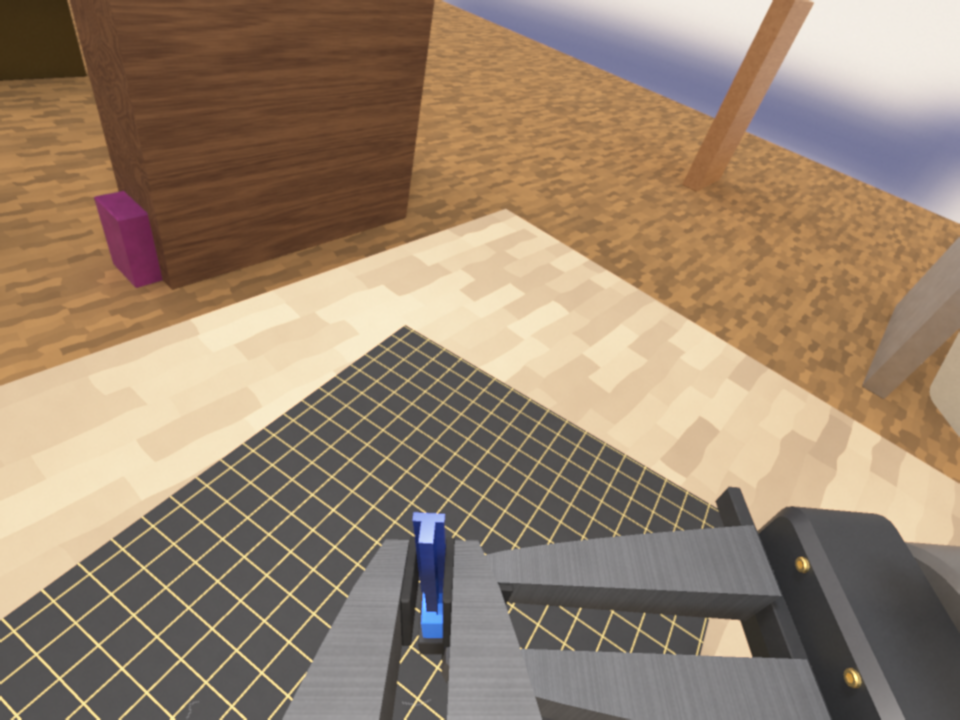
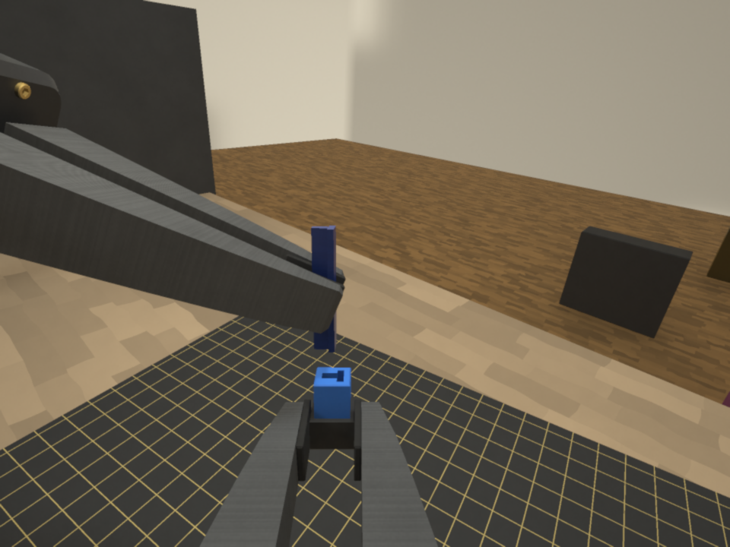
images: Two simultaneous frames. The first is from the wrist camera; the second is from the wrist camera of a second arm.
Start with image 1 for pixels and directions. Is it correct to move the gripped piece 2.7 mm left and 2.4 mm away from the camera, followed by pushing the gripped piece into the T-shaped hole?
No. That move goes the wrong way. Turn the gripped piece 3 deg counterclockwise, as seen from its tail end. Shift the gripped piece 2.7 mm right and 2.4 mm away from the camera. Then push it straight in.
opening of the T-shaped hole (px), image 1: (442, 601)
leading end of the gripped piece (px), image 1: (433, 598)
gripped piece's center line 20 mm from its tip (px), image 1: (430, 568)
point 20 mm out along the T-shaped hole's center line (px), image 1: (441, 573)
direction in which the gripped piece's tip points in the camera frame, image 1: [-0.03, 0.71, 0.71]
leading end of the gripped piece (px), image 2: (325, 347)
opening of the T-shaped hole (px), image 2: (332, 375)
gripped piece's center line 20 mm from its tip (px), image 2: (324, 291)
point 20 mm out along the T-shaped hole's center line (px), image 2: (332, 321)
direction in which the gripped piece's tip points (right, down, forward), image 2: [-0.01, 0.96, 0.27]
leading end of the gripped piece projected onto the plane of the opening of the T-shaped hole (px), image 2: (325, 372)
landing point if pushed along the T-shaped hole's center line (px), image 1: (434, 611)
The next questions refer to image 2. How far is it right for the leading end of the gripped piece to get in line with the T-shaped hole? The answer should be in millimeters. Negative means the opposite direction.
2.5
